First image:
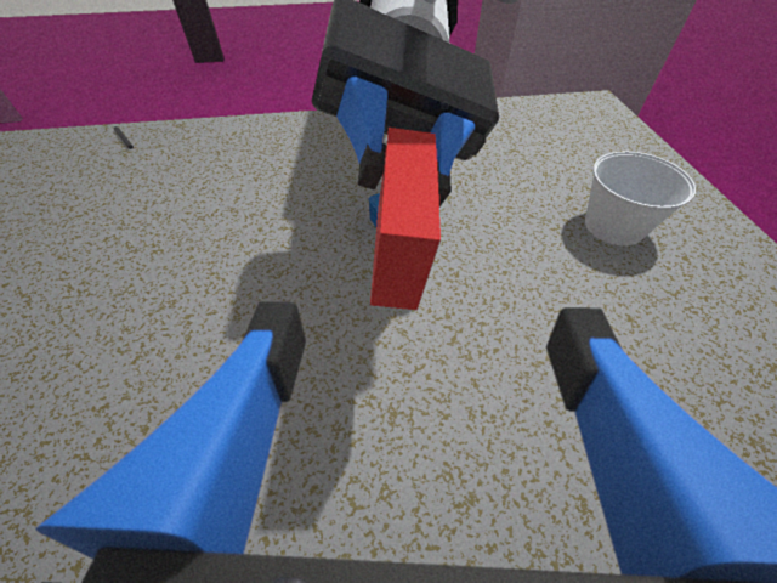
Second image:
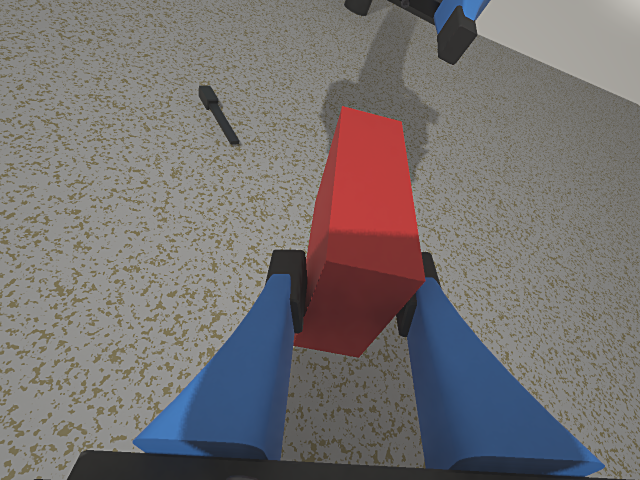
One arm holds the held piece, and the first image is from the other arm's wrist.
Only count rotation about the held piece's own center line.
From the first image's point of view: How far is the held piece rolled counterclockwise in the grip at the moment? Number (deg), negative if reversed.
+14
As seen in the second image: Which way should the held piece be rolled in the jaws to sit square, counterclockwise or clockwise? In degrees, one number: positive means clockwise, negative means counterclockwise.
-14
